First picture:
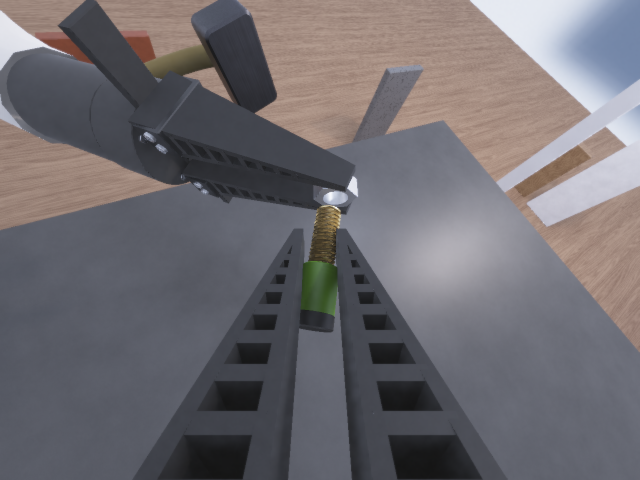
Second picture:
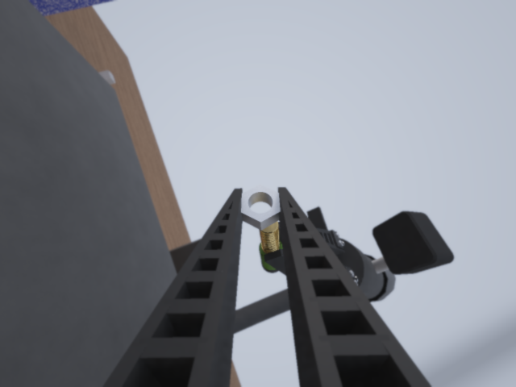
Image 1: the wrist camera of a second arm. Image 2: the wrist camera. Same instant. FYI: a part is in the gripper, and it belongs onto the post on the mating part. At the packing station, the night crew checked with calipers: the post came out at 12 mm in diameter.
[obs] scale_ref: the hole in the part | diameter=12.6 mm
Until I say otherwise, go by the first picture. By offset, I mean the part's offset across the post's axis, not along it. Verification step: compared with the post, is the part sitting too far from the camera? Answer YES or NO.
YES

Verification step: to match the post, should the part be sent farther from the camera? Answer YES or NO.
NO

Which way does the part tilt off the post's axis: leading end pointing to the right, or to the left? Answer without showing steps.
Right

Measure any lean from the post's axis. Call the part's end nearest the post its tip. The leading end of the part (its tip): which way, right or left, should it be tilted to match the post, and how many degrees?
Left, 9°

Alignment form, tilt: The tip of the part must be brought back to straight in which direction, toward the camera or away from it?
The tip must be brought back 3° toward the camera.

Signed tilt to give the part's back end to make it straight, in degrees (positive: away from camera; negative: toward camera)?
+3°
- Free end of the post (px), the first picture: [329, 211]
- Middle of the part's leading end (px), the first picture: [335, 198]
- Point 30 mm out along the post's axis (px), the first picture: [336, 162]
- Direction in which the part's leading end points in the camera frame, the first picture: [0.01, 0.93, -0.36]
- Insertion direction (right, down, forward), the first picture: [-0.14, 0.90, -0.41]
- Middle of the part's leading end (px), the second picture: [260, 211]
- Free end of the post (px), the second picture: [268, 224]
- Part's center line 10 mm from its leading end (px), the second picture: [260, 202]
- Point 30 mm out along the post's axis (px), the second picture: [264, 188]
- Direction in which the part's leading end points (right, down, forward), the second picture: [0.02, 0.56, 0.83]
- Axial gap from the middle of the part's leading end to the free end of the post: 0.0099 m
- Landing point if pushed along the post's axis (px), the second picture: [262, 221]
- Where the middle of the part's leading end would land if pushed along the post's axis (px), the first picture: [333, 215]

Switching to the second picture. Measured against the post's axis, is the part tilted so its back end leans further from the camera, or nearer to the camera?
Nearer

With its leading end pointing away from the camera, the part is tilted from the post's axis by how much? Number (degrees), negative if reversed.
9
